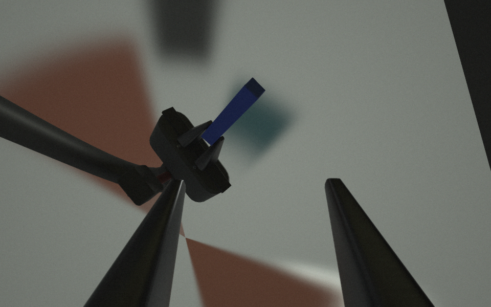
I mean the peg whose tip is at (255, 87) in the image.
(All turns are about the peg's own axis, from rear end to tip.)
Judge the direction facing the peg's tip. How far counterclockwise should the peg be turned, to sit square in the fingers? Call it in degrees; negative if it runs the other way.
-13

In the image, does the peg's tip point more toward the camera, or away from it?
toward
